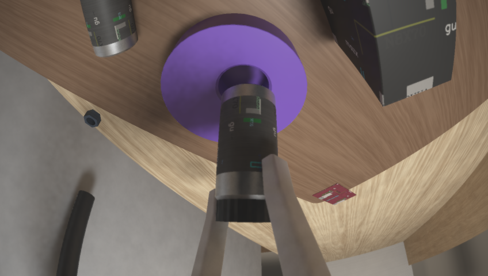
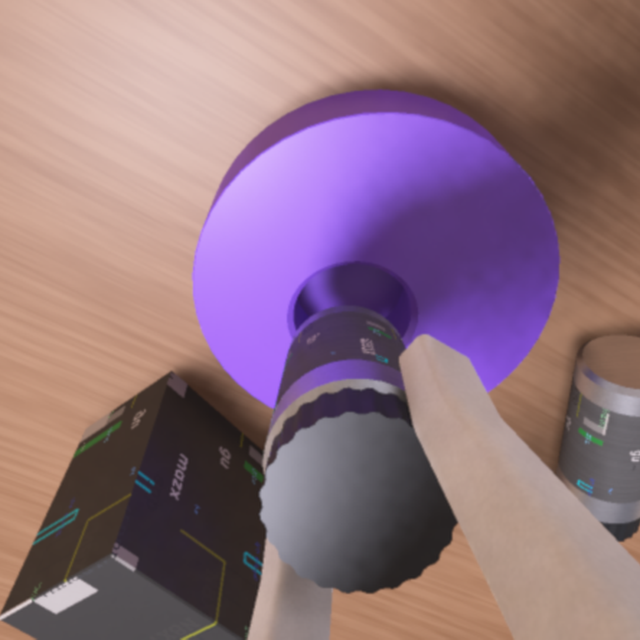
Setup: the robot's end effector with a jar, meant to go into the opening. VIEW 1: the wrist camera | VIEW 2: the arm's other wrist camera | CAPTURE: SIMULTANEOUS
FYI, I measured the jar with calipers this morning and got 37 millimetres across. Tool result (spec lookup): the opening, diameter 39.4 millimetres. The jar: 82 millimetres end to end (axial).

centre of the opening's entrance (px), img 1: [243, 88]
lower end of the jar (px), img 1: [248, 97]
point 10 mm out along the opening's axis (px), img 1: [243, 96]
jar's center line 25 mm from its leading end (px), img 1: [247, 130]
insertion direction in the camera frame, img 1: [0.00, -0.75, 0.66]
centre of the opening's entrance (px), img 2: [352, 319]
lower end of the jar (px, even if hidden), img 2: [346, 362]
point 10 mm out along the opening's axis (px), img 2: [354, 336]
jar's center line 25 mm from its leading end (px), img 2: [349, 390]
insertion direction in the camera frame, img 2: [-0.01, -0.52, 0.85]
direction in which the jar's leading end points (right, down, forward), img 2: [0.02, -0.21, 0.98]
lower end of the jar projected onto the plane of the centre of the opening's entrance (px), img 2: [344, 331]
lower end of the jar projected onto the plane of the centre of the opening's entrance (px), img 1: [248, 83]
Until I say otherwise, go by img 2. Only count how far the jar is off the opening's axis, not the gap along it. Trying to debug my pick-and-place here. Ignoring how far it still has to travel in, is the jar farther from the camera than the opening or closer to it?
Farther
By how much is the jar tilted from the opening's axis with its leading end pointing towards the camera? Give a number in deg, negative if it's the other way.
-19.6
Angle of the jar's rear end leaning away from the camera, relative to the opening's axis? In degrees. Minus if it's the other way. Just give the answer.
-19.6
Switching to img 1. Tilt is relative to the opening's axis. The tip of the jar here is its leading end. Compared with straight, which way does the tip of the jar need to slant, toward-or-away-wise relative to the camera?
Away from the camera
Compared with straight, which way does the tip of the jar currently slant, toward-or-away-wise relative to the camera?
Toward the camera
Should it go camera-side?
No.
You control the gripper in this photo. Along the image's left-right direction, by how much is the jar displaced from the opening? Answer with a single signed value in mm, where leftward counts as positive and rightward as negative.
-3 mm
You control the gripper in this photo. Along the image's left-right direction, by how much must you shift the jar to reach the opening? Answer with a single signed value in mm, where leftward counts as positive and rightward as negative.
+3 mm
